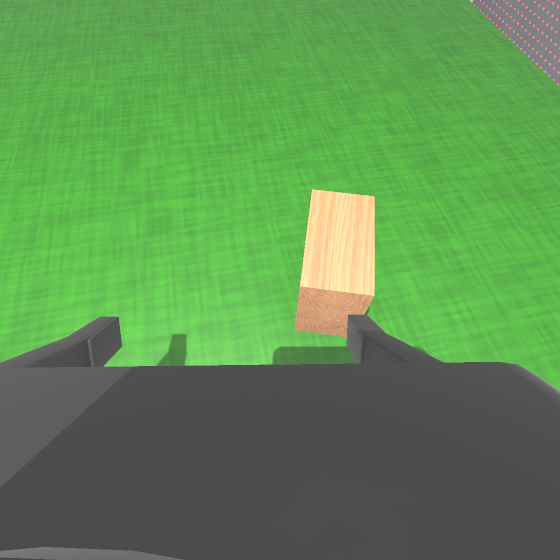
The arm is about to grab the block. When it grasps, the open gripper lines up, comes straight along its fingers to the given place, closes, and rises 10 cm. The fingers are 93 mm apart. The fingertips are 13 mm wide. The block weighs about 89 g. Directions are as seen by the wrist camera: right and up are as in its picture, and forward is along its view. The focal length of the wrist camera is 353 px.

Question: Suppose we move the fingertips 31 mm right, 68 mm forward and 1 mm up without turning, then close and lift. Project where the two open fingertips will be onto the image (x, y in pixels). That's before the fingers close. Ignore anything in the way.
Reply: (222, 313) and (376, 311)

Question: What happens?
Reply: It slips out as the fingers close.
